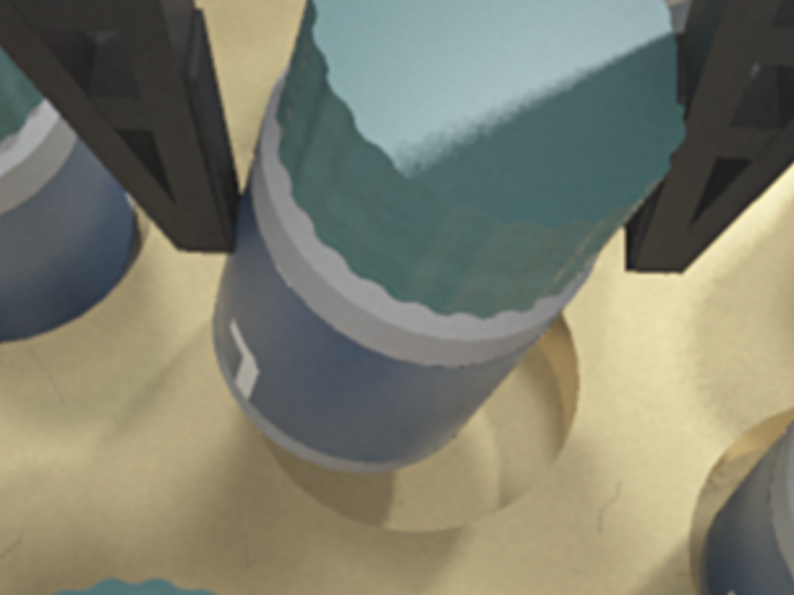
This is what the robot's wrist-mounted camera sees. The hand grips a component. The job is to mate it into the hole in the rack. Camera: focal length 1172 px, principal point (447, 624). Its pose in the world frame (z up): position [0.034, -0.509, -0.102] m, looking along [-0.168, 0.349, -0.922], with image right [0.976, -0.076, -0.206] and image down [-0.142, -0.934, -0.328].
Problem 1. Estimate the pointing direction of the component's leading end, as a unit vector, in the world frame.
[-0.49, 0.14, -0.86]

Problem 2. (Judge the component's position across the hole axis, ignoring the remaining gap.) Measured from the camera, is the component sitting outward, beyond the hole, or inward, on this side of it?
Outward

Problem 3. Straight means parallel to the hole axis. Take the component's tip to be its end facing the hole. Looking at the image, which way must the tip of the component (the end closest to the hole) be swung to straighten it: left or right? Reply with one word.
right

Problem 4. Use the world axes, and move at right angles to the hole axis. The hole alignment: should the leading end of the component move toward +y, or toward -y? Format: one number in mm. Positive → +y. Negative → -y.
-1

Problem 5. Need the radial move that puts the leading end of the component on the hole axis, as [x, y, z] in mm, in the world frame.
[6.3, -1.3, -1.8]

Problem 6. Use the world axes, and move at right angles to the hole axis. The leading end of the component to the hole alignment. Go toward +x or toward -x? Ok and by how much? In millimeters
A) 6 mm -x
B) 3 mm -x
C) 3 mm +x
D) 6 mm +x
D
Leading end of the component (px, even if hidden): (348, 350)
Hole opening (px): (415, 373)
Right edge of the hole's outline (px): (579, 372)
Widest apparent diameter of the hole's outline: 331 px
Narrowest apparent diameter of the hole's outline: 303 px
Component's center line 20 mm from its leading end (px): (404, 243)
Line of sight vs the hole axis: 25°
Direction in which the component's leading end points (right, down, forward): [-0.31, 0.22, 0.93]
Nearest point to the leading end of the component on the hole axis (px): (415, 359)
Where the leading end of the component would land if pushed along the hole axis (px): (349, 364)
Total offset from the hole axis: 7 mm
